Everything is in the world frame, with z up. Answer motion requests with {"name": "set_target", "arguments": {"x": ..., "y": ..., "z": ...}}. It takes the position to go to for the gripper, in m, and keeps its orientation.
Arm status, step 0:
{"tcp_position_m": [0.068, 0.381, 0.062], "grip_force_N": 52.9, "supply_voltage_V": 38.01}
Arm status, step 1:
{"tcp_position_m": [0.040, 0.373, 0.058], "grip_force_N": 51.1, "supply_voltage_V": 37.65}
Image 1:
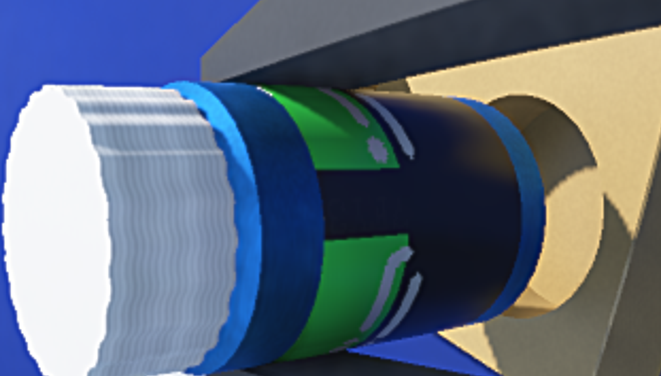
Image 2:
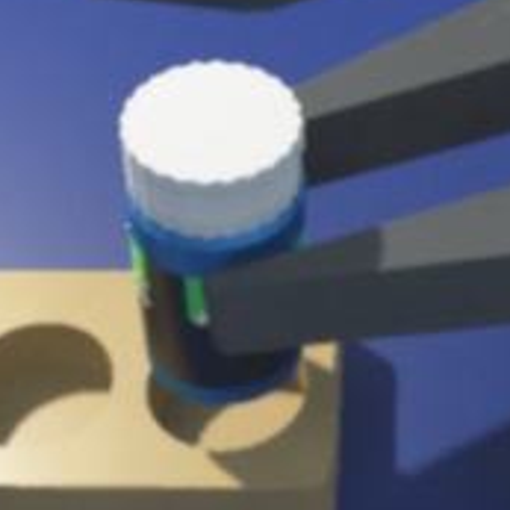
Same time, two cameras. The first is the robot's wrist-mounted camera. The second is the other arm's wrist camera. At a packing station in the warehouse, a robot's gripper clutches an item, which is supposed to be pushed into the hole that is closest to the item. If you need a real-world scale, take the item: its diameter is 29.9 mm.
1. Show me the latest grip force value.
51.1 N
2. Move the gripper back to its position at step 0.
{"name": "set_target", "arguments": {"x": 0.068, "y": 0.381, "z": 0.062}}
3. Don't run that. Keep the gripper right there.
{"name": "set_target", "arguments": {"x": 0.040, "y": 0.373, "z": 0.058}}
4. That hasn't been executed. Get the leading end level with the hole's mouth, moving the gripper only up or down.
{"name": "set_target", "arguments": {"x": 0.040, "y": 0.373, "z": 0.047}}
